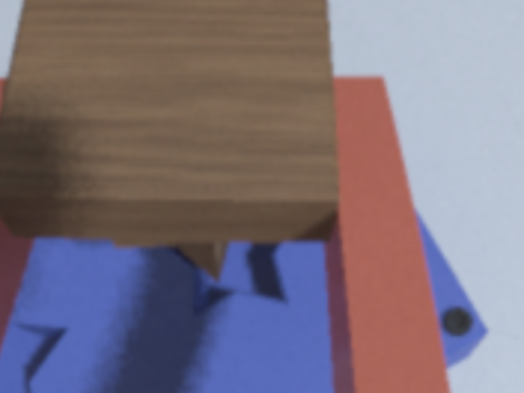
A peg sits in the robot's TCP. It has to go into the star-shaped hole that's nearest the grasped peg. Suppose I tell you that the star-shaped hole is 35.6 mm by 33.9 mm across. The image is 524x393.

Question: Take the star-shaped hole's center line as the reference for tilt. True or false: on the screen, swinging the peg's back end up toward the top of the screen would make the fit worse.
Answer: True

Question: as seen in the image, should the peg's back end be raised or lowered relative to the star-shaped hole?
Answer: it should be lowered.

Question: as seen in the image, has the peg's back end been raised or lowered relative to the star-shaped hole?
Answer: it's been raised.

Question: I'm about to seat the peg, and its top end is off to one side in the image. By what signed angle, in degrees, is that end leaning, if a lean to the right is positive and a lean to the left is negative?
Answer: 9°

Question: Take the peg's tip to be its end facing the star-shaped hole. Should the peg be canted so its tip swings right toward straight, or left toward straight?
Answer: Right

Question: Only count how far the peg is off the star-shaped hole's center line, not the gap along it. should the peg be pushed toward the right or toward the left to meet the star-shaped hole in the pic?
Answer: toward the right

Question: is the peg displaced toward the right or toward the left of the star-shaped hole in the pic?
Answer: toward the left

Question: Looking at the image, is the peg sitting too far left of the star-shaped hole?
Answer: Yes

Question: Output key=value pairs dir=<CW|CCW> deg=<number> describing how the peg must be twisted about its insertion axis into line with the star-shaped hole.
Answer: dir=CCW deg=26

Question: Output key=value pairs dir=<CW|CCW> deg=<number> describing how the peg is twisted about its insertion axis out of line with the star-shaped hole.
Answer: dir=CW deg=26
